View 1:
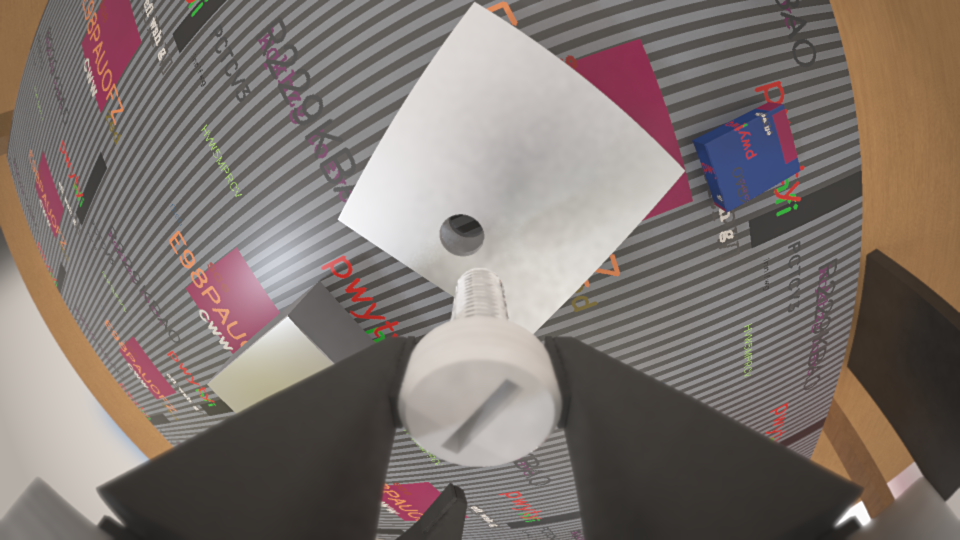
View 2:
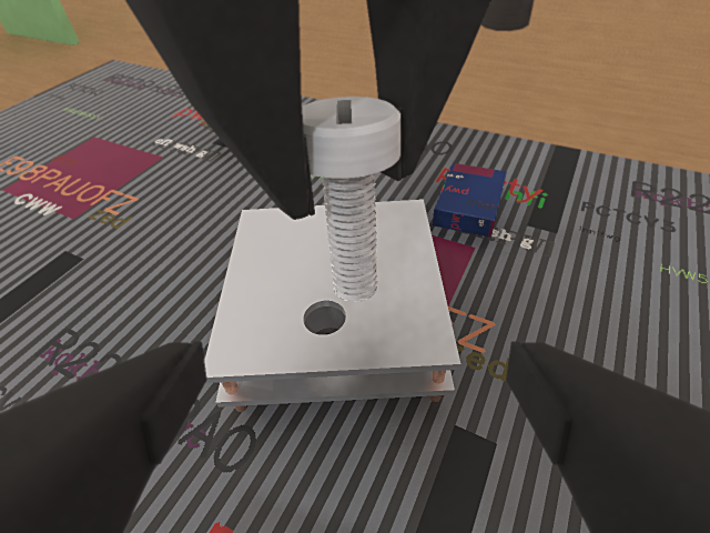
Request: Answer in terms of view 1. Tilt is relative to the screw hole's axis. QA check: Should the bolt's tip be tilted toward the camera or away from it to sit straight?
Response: The tip should be tilted 9° toward the camera.

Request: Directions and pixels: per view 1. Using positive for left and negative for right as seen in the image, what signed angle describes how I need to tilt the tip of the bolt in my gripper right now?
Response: -4°

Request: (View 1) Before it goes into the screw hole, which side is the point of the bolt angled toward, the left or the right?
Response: It's angled toward the left.

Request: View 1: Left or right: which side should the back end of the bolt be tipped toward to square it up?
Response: Left

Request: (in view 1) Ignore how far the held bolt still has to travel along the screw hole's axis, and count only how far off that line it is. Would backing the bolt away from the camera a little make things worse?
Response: Yes

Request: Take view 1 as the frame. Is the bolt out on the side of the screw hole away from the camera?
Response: Yes

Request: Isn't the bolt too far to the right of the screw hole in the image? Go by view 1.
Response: Yes
